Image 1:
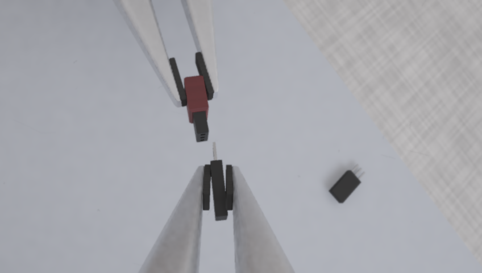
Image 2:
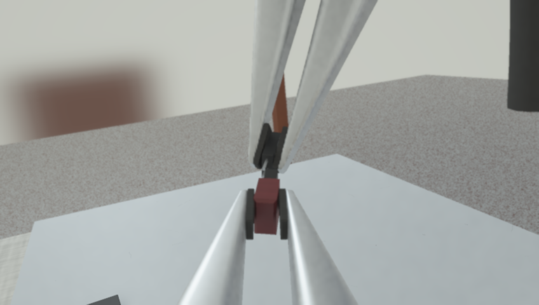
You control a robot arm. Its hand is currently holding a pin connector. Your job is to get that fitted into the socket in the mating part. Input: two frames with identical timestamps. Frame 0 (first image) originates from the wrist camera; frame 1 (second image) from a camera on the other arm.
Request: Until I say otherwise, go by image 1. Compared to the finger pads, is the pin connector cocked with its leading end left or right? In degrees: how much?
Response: Left, 6°
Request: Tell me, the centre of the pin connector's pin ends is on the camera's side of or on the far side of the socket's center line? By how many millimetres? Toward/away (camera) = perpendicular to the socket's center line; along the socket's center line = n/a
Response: Far side, 0.6 mm
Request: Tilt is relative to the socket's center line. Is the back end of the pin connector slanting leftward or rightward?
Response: It slants leftward.
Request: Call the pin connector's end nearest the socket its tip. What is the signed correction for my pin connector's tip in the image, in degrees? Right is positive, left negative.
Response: -4°
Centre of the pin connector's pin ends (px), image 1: (213, 145)
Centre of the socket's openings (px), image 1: (202, 137)
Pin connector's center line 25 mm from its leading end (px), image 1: (220, 208)
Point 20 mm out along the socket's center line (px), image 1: (211, 186)
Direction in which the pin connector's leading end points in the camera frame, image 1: [-0.12, -0.93, 0.33]
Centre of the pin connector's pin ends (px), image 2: (263, 176)
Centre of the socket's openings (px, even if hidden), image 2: (272, 181)
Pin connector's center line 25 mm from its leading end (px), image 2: (274, 147)
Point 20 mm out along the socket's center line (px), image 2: (276, 157)
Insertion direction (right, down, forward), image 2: [-0.11, 0.46, -0.88]
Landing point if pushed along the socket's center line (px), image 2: (262, 181)
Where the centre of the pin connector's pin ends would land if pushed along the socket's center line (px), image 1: (212, 136)
